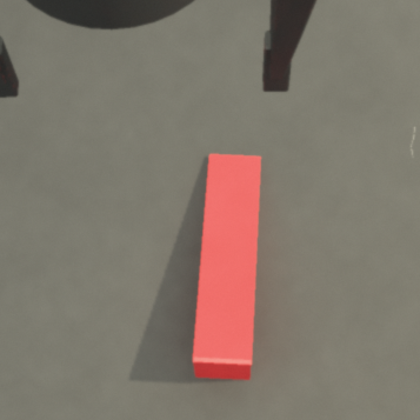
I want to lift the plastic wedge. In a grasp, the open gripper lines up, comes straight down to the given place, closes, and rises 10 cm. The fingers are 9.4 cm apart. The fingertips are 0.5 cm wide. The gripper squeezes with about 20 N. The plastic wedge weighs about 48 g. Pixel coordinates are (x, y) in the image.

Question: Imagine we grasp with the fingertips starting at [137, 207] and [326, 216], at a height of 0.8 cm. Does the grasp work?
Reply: Yes.
